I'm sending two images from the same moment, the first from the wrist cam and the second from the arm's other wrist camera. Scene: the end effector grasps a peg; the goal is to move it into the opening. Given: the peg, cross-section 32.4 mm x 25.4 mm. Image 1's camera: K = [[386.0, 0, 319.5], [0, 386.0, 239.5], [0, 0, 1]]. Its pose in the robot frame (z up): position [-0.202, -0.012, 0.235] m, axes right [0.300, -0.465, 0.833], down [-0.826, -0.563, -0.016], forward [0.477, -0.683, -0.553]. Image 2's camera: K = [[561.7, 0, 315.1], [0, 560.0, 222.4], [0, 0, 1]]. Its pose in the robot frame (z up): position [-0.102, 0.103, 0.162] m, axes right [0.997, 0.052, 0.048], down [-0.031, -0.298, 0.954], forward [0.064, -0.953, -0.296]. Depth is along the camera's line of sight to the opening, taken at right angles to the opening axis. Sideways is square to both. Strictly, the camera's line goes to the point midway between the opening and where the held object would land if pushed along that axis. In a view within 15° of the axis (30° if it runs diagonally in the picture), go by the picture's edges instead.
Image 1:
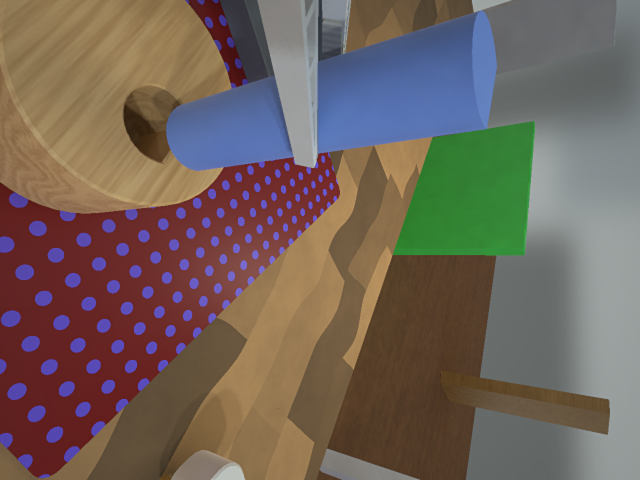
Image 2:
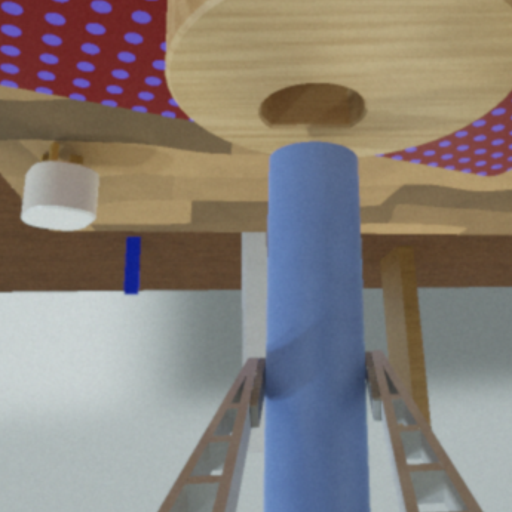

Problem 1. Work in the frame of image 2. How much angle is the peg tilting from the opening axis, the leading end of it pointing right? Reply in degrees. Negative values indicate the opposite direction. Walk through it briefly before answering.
Leading end at [313, 161]
50 mm back along its center line: [314, 297]
If it were straight, that would be at [320, 297]
The difference has a component of 5.7 px left
At about 2.97 px/mm, that's 5.7 / 2.97 = 1.9 mm
Its tail end leans asin(1.9 / 50) = 2° that way, so its leading end points right
Final answer: 2
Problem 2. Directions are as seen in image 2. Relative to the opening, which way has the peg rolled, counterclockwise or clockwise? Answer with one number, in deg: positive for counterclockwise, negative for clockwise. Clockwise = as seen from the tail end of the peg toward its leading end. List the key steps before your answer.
Across its leading end, its midline runs from [269, 162] to [357, 160]
Matched to the opening, that would run from [269, 160] to [357, 161]
So it's rolled about 6° counterclockwise
Final answer: 6
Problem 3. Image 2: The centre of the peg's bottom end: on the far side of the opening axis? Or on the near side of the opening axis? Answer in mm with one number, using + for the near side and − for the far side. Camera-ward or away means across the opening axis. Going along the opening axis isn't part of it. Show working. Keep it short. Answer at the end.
Image 2: leading end at [313, 161], opening at [313, 112]
Image 1: leading end at [195, 137], opening at [160, 124]
Let g be the gap along the axis, d the offset away from image 2's camera, and s the offset to the right in image 2
s ≈ -0.8 mm
In image 2 it looks 17.6 mm out along the axis: 0.88 g + 0.48 d = 17.6
In image 1 it looks 10.5 mm across the axis (down is positive): 0.85 d - 0.53 s = 10.5
Solving: g = 13.5 mm, d = 11.9 mm
Final answer: -11.9
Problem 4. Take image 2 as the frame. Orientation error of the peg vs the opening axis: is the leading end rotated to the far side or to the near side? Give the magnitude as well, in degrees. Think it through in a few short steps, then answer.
If it were straight, the peg would be seen about 67° from end-on
It's seen about 66° from end-on
Its tail end leans 67 - 66 = 1° to the near side, so its leading end points to the far side
Final answer: Far side, 1 degree
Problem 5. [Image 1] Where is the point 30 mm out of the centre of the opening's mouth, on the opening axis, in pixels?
[201, 111]
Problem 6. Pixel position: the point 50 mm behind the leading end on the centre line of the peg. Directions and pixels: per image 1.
[271, 120]
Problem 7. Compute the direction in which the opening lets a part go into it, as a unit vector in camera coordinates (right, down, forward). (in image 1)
[-0.83, 0.02, 0.55]
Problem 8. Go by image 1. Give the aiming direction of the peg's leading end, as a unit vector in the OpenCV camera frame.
[-0.82, -0.01, 0.58]
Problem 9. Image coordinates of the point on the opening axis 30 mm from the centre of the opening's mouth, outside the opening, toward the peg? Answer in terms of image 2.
[317, 192]
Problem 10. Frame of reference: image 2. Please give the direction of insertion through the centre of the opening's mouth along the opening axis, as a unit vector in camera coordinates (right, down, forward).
[-0.05, -0.95, 0.30]
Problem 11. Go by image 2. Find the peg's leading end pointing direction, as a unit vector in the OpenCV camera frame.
[-0.01, -0.95, 0.31]
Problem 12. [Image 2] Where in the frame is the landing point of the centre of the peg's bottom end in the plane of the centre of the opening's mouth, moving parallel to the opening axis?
[311, 127]
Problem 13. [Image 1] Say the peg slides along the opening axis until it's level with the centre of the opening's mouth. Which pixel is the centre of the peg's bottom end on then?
[178, 142]
